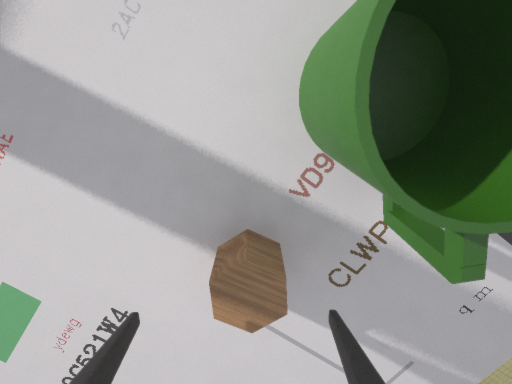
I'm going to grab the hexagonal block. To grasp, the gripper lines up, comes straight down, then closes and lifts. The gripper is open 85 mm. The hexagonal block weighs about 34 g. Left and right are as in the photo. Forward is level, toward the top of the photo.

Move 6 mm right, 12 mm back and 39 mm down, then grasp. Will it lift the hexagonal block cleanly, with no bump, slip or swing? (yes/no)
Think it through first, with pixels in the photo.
Open fingertips: [177, 285] and [319, 283]
Their height above the table: 24 mm
Way in: clear.
The fingers overlap it by 14 mm from their tips.
Width at the pads: 41 mm
Once gripped, the pads press on it head-on.
Weight: about 34 g
Center of mass: [249, 277], 1 mm horizontally from the middle of where it's gripped
The pads can hold that.
Answer: yes

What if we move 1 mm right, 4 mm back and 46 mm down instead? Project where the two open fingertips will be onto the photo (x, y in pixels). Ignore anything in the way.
[171, 268] and [310, 267]
